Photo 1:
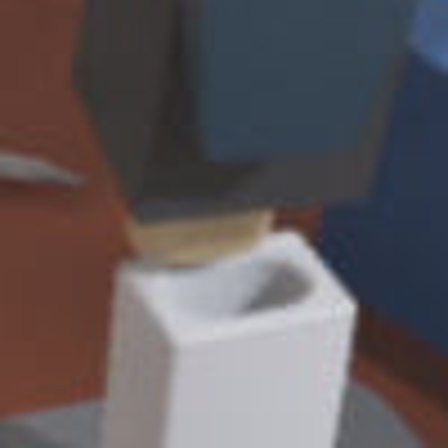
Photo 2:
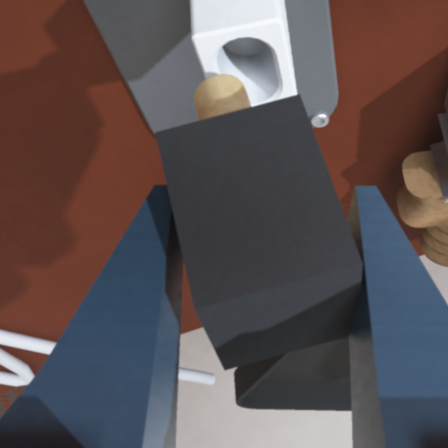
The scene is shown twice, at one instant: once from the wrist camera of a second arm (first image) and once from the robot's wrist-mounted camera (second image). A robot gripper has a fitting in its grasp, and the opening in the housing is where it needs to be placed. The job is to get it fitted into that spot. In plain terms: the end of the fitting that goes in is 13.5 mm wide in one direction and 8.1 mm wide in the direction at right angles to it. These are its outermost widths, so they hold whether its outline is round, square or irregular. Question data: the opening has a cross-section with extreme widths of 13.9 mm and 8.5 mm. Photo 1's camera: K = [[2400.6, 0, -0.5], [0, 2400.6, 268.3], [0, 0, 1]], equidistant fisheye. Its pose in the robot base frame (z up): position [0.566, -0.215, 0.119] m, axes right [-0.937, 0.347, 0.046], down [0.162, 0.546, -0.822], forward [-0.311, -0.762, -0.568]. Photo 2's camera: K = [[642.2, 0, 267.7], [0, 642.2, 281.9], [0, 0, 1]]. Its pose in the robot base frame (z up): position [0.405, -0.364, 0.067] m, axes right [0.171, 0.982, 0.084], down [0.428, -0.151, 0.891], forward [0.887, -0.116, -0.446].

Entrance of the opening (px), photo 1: (236, 283)
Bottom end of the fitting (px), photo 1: (196, 232)
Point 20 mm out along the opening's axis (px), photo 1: (259, 95)
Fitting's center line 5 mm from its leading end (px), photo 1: (204, 192)
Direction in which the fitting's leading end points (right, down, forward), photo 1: [-0.10, 0.72, 0.69]
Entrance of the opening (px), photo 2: (248, 75)
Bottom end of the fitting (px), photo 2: (222, 105)
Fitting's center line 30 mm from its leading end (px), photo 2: (270, 270)
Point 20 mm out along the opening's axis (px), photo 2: (259, 183)
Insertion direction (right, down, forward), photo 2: [-0.08, -0.89, 0.45]
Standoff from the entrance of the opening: 2.9 mm
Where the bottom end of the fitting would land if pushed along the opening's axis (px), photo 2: (221, 91)
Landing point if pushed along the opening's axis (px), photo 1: (193, 258)

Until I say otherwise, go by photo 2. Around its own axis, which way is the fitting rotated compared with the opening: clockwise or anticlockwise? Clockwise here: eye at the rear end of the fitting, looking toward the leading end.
Clockwise

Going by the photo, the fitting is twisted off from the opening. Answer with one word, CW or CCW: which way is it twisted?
CW

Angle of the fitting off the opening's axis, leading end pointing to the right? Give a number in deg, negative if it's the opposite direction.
-9.4

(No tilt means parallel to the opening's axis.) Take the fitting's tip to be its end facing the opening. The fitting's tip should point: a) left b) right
b

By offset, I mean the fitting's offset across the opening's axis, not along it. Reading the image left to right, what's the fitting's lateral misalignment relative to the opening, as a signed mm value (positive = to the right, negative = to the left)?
-4.4 mm

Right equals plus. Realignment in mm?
4.4 mm

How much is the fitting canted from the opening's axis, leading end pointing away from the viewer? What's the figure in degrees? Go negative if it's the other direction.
1.1

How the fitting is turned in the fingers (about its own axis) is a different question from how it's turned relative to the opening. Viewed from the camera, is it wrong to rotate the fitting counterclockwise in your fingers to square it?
Yes

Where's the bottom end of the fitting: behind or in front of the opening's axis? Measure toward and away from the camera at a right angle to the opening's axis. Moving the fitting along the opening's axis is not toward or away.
Behind
